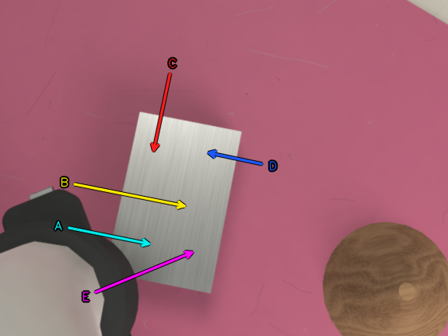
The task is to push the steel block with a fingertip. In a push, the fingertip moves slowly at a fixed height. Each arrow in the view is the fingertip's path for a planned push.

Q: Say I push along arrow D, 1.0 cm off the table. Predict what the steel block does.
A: It slides, and turns counterclockwise by about 20° (seen from above).
